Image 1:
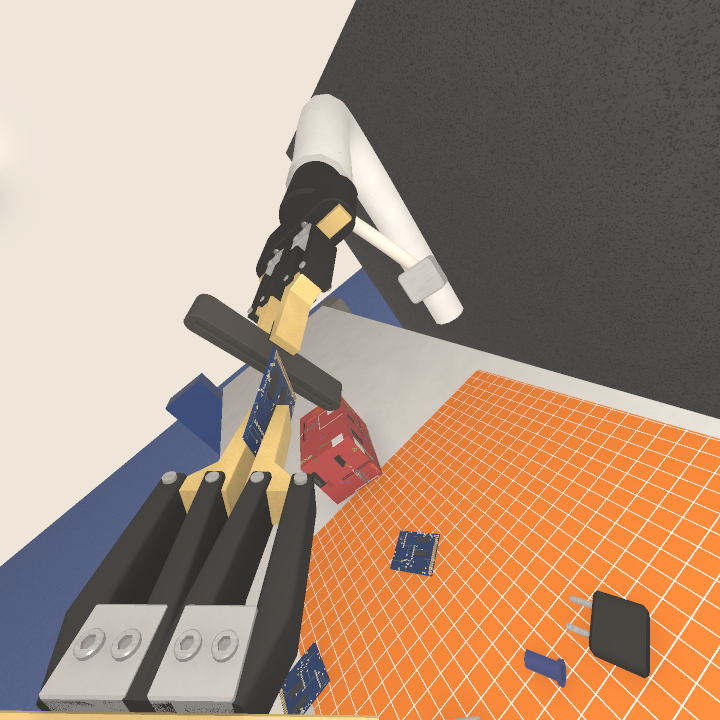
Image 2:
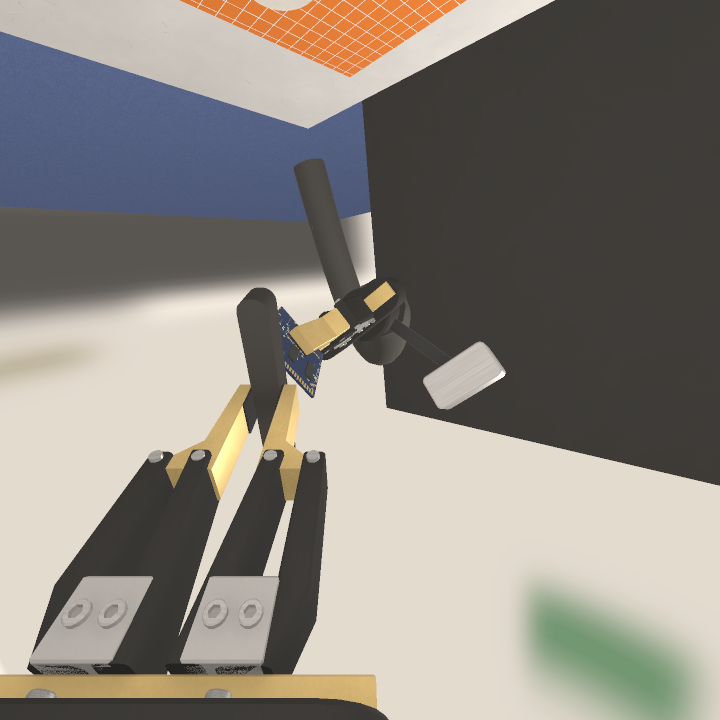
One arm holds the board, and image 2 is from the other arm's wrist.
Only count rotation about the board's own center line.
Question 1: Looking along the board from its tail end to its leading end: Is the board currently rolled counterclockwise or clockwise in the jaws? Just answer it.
counterclockwise

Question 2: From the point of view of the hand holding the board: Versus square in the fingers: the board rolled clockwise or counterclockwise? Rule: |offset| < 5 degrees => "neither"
counterclockwise
